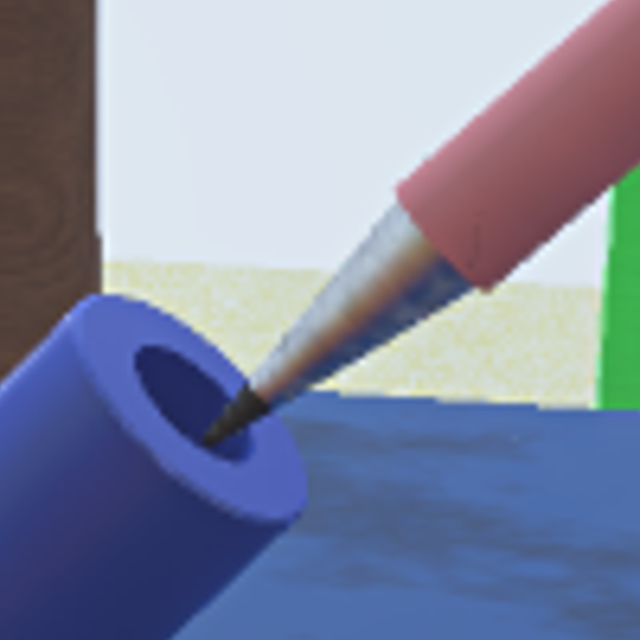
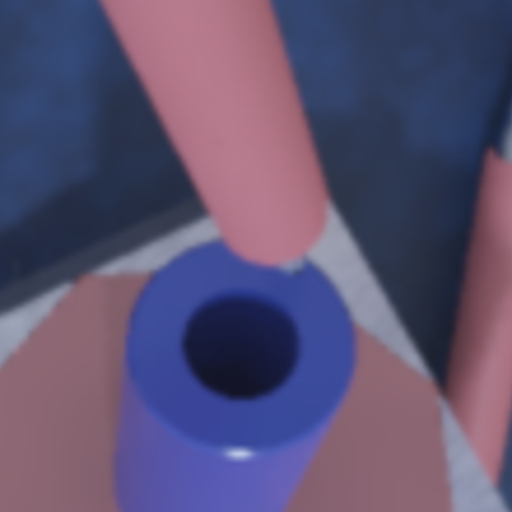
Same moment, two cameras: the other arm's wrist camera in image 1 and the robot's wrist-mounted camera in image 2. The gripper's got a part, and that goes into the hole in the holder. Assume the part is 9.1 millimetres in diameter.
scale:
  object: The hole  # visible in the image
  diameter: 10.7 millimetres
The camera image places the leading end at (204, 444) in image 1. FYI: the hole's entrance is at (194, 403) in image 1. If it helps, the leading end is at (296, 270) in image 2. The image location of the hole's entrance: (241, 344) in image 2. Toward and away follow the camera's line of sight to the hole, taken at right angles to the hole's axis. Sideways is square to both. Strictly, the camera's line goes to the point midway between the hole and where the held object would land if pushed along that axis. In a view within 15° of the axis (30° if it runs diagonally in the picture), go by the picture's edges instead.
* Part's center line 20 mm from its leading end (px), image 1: (433, 247)
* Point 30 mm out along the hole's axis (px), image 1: (494, 103)
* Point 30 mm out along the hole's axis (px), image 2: (272, 242)
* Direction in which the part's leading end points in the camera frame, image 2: [0.29, 0.20, 0.94]
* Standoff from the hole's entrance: 1.9 mm
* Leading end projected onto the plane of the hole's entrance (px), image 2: (294, 276)
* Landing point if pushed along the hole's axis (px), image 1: (186, 462)
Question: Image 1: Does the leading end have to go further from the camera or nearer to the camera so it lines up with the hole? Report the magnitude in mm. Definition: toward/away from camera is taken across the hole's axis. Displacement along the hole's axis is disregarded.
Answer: 7.9 mm further
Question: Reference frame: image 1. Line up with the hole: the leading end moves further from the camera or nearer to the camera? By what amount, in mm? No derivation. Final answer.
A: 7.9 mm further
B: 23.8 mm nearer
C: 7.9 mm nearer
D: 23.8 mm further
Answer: A
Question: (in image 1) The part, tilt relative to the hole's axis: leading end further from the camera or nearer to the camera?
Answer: Nearer
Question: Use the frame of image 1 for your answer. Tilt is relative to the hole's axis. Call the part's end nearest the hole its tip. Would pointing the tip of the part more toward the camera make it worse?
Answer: Yes
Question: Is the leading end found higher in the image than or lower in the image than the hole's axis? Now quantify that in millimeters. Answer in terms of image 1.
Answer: 2.4 mm lower
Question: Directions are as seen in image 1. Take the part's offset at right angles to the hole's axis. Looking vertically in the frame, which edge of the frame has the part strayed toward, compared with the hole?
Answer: The bottom edge
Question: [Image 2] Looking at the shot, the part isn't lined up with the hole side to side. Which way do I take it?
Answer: Left
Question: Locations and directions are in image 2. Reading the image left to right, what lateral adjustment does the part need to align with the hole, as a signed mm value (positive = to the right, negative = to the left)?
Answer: -2.6 mm
